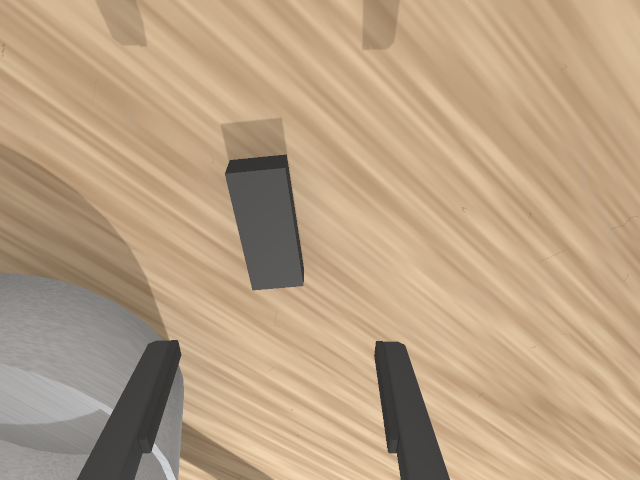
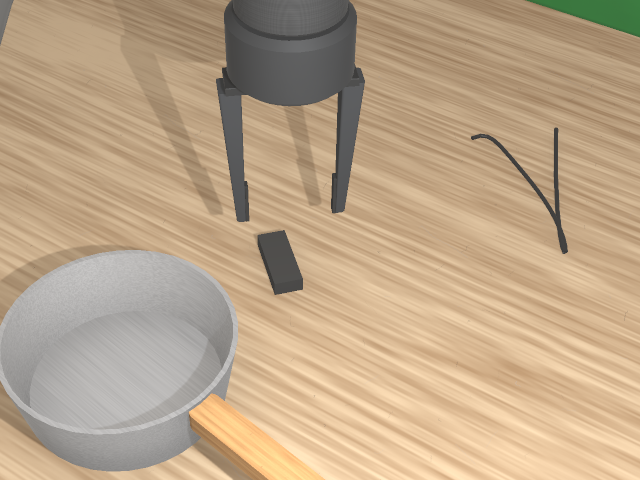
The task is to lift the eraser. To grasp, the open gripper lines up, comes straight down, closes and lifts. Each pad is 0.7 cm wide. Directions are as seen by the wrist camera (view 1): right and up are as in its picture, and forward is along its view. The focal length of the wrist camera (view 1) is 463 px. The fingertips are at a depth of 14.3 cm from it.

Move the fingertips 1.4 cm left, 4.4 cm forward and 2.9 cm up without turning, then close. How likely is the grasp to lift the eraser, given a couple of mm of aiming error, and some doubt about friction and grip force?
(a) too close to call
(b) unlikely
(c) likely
a
